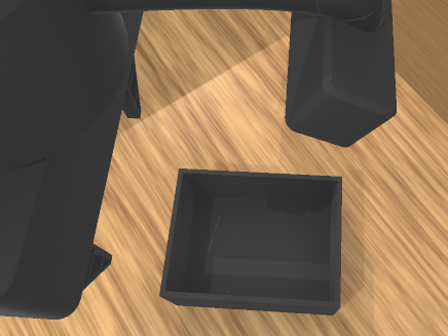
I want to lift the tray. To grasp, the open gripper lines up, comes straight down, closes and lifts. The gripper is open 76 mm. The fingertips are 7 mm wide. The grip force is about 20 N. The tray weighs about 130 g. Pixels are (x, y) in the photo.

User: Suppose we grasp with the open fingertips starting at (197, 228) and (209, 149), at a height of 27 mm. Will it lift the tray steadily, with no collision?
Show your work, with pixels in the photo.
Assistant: Way in: clear.
The fingers overlap it by 32 mm from their tips.
Width at the pads: 3 mm
Once gripped, the pads press on it head-on.
Weight: about 130 g
Center of mass: (257, 245), 73 mm horizontally from the middle of where it's gripped
The pads can hold that.
Answer: Yes
